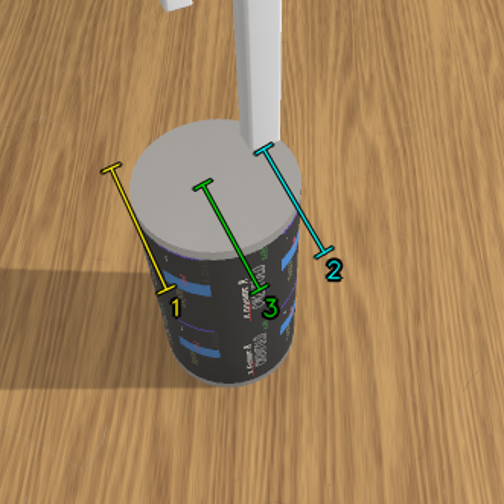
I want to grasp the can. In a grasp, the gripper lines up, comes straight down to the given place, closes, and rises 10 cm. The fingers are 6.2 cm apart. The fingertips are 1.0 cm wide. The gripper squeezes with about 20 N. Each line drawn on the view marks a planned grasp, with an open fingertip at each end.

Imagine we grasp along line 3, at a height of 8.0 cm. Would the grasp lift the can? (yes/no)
no
